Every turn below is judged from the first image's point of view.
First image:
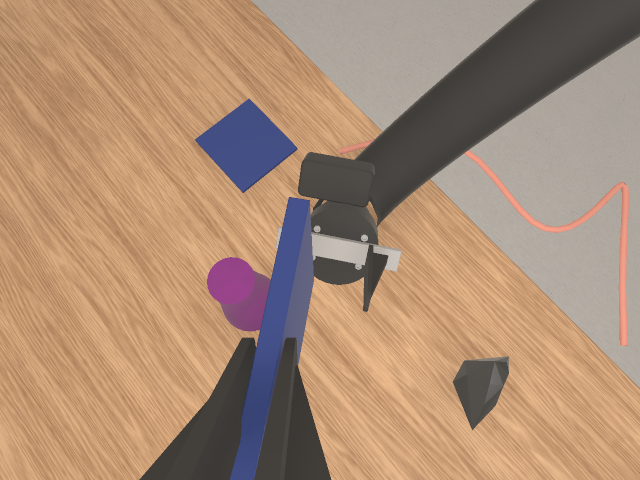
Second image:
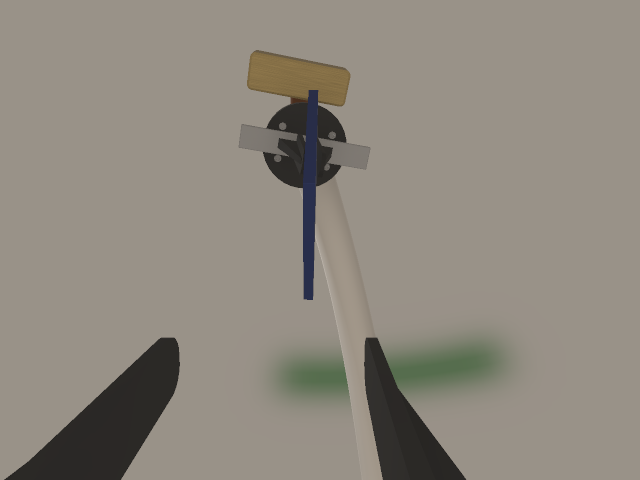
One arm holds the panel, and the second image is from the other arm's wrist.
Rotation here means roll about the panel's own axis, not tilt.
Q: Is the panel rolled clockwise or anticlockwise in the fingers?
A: clockwise
